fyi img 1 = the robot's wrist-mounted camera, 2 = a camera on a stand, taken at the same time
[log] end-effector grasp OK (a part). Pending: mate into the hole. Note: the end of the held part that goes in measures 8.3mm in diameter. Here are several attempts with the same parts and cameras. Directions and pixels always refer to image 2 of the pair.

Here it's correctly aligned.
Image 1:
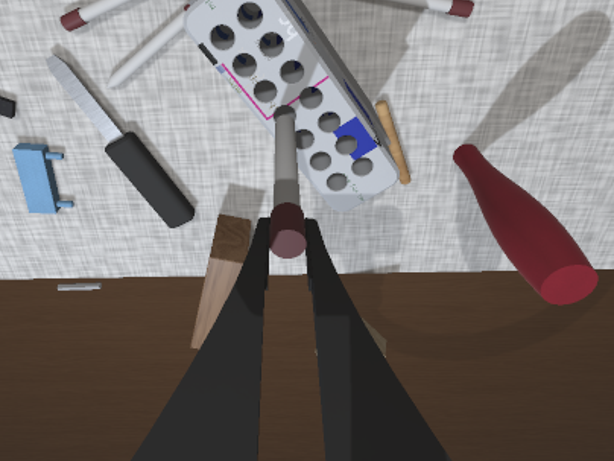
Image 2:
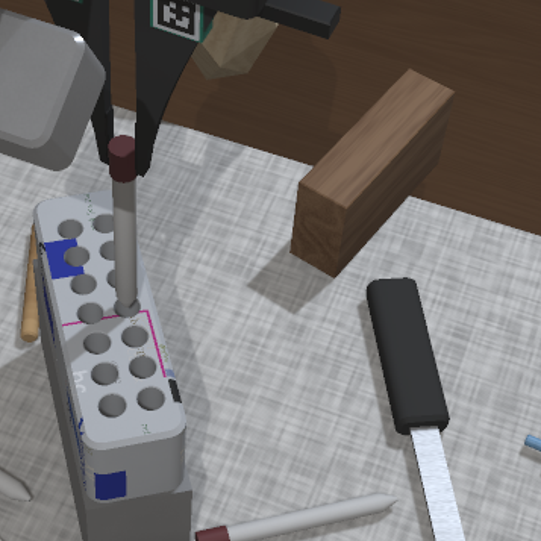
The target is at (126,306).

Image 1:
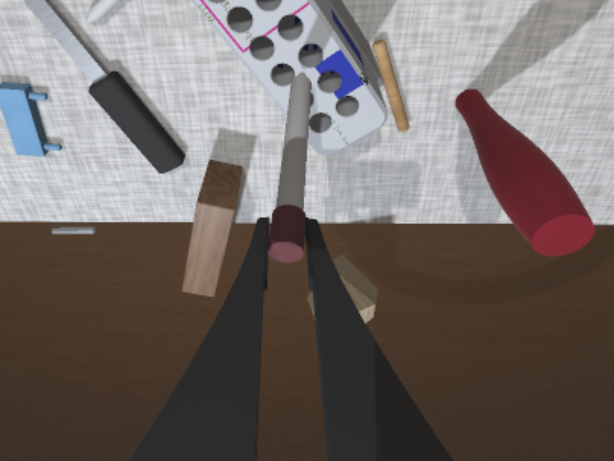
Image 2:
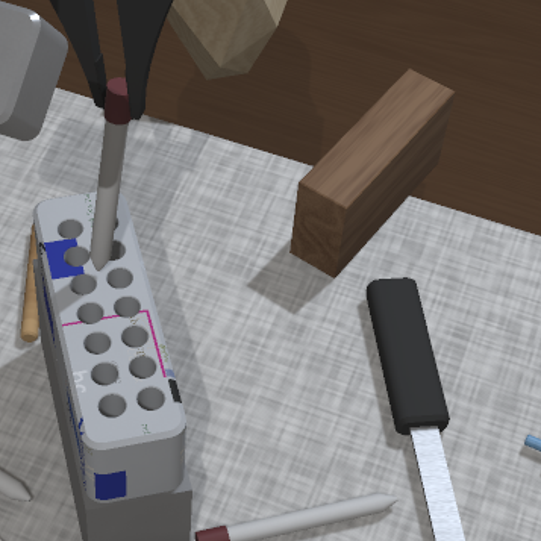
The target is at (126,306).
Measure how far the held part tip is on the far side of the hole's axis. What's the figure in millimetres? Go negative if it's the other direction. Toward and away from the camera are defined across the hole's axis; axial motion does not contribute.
16.2

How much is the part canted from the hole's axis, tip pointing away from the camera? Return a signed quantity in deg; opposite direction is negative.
-7
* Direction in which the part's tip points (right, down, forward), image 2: [-0.13, 0.70, 0.70]
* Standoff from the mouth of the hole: 3.1 mm
